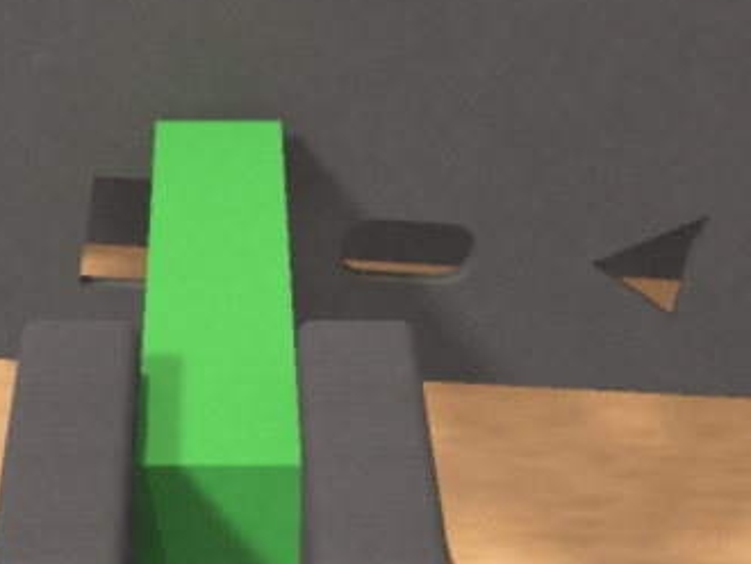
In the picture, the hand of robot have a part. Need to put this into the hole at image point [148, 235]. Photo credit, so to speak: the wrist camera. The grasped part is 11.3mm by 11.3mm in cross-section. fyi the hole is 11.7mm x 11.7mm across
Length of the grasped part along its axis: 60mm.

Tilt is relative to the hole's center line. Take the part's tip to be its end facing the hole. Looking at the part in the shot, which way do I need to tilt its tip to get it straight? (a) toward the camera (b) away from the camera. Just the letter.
a
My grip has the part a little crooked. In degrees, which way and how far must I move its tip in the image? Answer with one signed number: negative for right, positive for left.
7°
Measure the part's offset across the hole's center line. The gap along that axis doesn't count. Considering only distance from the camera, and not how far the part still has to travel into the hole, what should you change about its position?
Move it farther from the camera
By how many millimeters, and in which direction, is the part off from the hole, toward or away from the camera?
4.7 mm toward the camera
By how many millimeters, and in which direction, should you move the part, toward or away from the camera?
4.7 mm away from the camera
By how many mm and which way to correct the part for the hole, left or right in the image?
7.7 mm left
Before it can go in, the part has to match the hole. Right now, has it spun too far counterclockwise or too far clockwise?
counterclockwise
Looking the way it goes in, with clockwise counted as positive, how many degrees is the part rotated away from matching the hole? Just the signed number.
-8
